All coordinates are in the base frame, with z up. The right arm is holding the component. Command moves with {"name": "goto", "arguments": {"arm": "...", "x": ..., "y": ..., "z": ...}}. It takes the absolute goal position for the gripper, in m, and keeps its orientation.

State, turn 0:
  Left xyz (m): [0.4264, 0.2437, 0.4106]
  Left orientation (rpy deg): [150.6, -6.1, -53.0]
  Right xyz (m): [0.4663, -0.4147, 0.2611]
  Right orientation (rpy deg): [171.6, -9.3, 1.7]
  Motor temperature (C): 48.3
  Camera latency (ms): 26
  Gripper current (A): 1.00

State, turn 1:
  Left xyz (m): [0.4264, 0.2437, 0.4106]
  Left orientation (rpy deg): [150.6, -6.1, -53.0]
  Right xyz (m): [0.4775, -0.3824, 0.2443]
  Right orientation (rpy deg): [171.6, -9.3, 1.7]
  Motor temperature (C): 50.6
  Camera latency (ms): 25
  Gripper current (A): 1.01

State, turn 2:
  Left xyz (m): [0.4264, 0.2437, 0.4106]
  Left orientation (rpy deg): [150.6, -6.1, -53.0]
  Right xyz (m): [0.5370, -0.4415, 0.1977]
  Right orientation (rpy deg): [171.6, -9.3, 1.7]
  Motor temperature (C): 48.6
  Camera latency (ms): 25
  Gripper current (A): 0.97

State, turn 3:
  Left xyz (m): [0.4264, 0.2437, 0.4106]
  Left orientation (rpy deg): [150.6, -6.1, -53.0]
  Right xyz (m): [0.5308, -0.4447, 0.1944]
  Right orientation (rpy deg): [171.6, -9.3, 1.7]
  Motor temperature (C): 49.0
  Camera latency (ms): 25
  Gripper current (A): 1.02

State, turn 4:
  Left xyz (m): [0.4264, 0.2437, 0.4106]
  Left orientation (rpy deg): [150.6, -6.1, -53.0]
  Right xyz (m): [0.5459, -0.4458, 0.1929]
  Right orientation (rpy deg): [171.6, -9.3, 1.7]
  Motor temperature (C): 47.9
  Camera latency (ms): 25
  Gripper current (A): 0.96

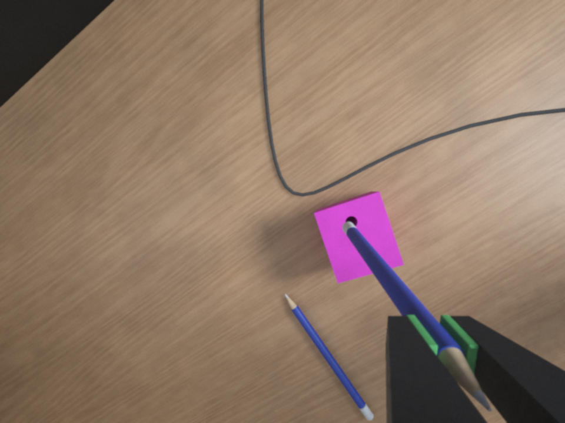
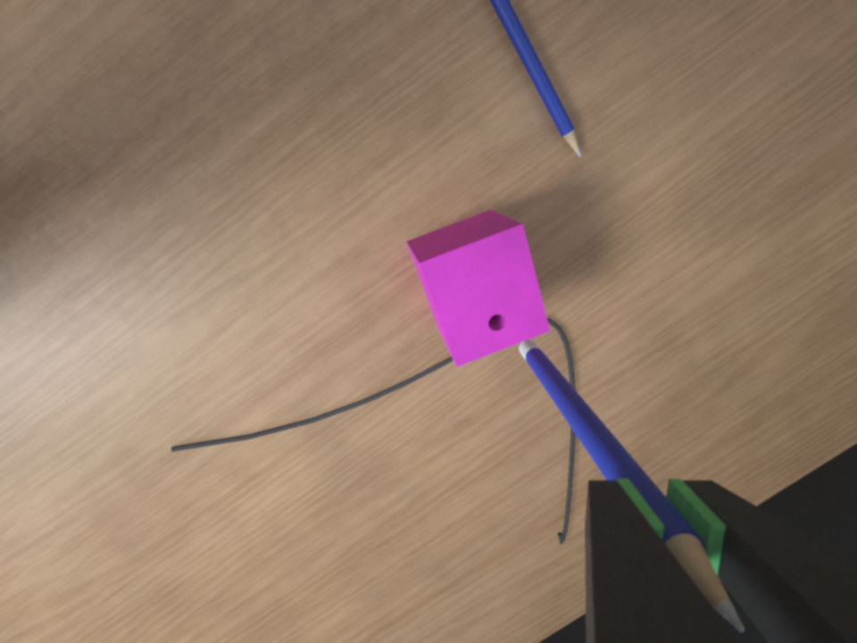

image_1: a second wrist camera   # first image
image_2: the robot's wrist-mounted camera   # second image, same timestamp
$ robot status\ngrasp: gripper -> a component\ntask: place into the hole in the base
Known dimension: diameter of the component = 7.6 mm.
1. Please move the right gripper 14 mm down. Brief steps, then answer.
Now at [0.5459, -0.4458, 0.1929]
Move by [0.0000, 0.0000, -0.0140]
x: 0.5459 + 0.0000 = 0.5459
y: -0.4458 + 0.0000 = -0.4458
z: 0.1929 - 0.0140 = 0.1789
Final answer: {"name": "goto", "arguments": {"arm": "right", "x": 0.5459, "y": -0.4458, "z": 0.1789}}

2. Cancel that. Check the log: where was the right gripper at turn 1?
[0.4775, -0.3824, 0.2443]

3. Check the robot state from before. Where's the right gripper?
[0.5459, -0.4458, 0.1929]
